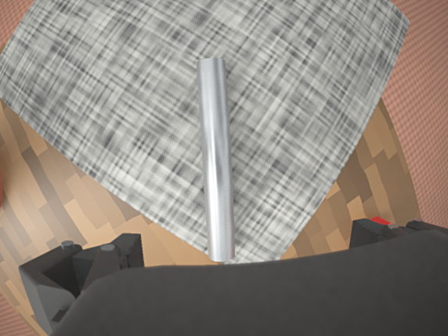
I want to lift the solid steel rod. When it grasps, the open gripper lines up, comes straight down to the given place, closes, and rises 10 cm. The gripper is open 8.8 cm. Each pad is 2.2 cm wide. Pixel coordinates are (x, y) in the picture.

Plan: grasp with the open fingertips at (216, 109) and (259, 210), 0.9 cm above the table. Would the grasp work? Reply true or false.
false
